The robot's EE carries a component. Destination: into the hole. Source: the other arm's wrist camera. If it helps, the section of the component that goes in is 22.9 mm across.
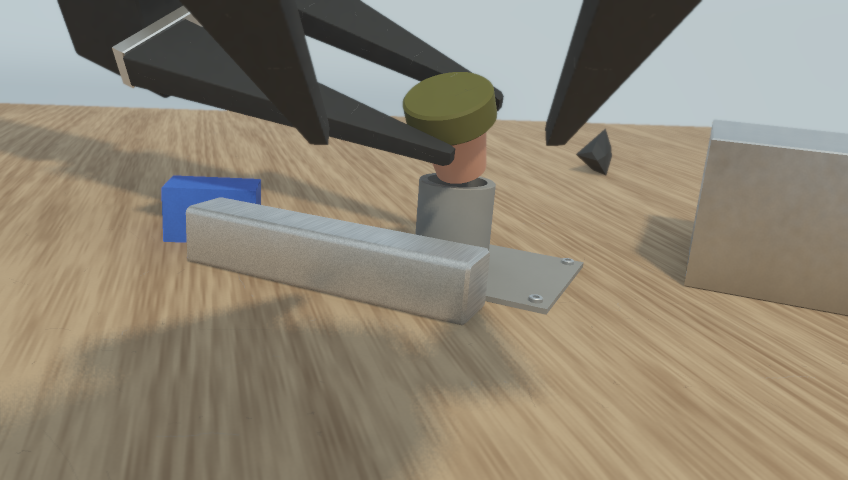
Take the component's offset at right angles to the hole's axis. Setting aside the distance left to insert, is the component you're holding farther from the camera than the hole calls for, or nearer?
Nearer
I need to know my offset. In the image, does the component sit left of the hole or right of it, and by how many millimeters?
Right of it, 1.0 mm
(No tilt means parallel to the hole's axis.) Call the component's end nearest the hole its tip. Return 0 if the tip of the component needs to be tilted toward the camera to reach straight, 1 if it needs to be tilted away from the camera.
0
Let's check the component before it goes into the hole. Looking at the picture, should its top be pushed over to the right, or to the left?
Right
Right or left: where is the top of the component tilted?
left
